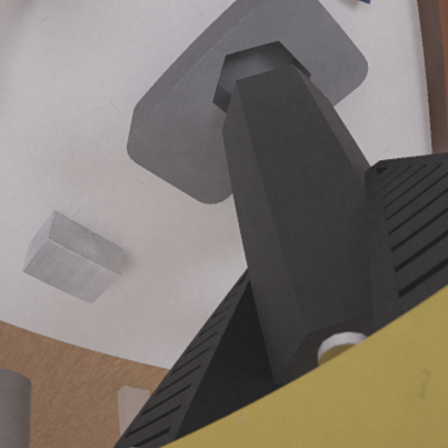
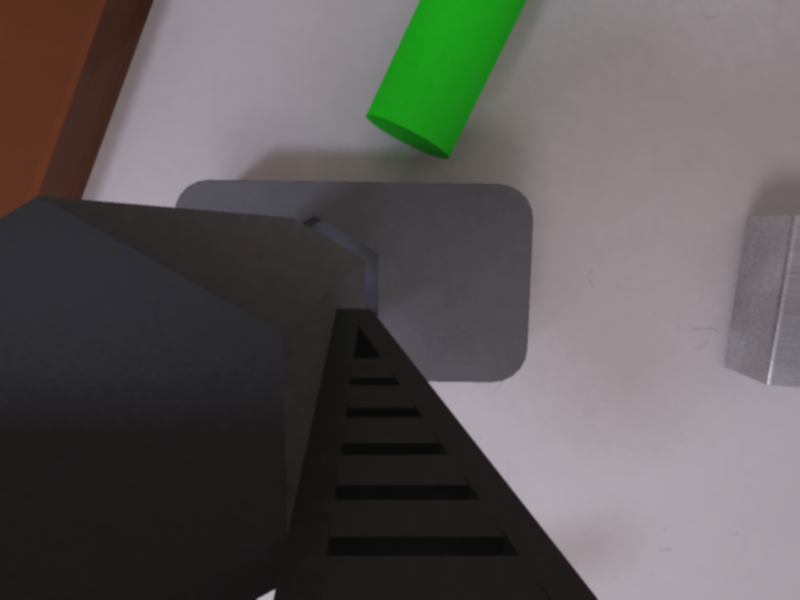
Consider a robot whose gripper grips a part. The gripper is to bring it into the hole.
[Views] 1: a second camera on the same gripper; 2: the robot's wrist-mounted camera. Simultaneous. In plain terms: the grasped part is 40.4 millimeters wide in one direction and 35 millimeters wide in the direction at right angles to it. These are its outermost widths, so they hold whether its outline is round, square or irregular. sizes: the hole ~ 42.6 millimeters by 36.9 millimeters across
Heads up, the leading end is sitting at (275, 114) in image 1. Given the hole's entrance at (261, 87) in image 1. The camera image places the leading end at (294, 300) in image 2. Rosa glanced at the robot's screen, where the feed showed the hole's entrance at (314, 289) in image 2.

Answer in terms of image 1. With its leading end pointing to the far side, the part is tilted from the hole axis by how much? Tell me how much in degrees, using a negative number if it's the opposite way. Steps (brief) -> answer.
Leading end at (275, 114)
50 mm back along its center line: (312, 207)
If it were straight, that would be at (312, 207)
The difference has a component of 0.0 px to the near side
At about 2.59 px/mm, that's 0.0 / 2.59 = 0.0 mm
Its rear end leans asin(0.0 / 50) = 0° that way
Answer: 0
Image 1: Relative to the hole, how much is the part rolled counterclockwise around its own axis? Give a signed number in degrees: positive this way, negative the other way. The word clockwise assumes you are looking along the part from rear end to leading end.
1
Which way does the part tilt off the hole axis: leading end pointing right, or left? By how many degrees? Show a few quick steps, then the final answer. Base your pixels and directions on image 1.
Leading end at (275, 114)
50 mm back along its center line: (312, 207)
If it were straight, that would be at (312, 207)
The difference has a component of 0.0 px left
At about 3.76 px/mm, that's 0.0 / 3.76 = 0.0 mm
Its rear end leans asin(0.0 / 50) = 0° that way
Answer: 0°
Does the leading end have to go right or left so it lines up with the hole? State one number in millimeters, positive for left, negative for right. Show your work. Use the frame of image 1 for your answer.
Leading end at (275, 114), hole at (261, 87)
Gap along the axis ≈ 24.2 mm
Pushed straight in, it lands at (264, 85)
Its miss has a component of 2.8 px right
Scale that way ≈ 2.44 px/mm
Offset = 2.8 / 2.44 = 1.1 mm
Answer: 1.1
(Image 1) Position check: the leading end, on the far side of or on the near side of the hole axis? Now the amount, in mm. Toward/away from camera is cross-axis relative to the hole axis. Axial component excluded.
Near side, 0.4 mm
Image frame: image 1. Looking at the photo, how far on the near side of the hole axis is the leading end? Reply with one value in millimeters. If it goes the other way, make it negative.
0.4
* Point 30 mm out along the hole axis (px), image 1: (275, 124)
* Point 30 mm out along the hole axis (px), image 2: (294, 303)
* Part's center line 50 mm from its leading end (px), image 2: (232, 342)
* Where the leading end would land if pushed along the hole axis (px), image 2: (310, 288)
